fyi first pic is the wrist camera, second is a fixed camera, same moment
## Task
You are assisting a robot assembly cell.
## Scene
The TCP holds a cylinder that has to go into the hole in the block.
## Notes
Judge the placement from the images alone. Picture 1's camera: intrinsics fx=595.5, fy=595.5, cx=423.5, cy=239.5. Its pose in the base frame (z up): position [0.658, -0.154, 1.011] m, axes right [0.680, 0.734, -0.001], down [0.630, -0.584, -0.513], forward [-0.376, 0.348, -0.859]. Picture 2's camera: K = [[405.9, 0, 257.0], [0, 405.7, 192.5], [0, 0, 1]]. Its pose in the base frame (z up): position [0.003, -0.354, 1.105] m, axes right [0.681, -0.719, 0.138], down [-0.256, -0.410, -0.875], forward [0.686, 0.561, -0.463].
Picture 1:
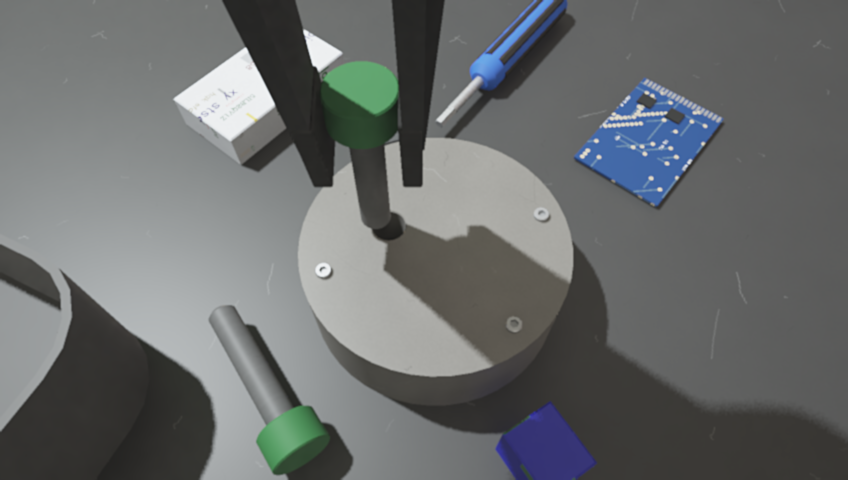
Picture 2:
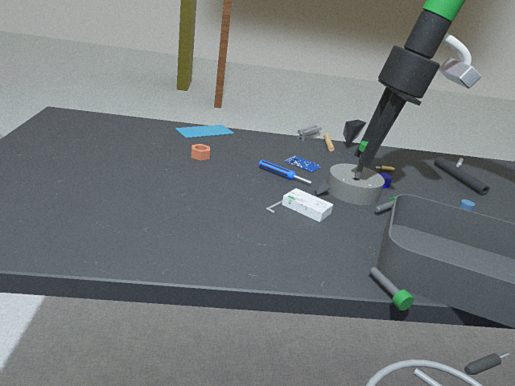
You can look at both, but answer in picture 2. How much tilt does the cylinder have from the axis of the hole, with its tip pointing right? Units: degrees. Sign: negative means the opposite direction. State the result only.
0
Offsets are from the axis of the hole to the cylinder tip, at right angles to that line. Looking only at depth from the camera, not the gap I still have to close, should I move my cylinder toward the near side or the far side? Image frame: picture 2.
Toward the far side.
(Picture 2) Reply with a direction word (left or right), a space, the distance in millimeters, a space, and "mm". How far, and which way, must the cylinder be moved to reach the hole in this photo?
left 1.6 mm
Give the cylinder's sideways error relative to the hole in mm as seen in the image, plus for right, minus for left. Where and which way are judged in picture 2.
+1.6 mm
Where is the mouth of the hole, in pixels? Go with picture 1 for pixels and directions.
(388, 225)
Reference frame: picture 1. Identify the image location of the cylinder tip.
(376, 218)
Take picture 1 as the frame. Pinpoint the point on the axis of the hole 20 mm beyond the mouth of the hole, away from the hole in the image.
(385, 190)
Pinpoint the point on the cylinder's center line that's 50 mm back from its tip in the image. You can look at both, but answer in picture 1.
(362, 114)
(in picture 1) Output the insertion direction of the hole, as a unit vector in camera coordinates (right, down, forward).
[0.00, 0.51, 0.86]
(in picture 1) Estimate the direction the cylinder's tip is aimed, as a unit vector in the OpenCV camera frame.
[0.00, 0.51, 0.86]
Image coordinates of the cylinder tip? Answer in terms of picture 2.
(357, 177)
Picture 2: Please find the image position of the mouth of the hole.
(355, 178)
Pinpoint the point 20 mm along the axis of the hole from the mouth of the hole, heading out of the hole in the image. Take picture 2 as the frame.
(358, 167)
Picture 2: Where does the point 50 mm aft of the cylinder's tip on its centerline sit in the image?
(365, 148)
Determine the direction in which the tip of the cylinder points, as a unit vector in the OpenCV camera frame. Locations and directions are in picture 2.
[-0.14, 0.88, 0.46]
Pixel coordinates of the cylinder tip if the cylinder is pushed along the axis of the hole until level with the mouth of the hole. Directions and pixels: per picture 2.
(356, 179)
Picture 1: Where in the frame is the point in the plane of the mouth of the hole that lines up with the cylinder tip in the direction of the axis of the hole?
(377, 225)
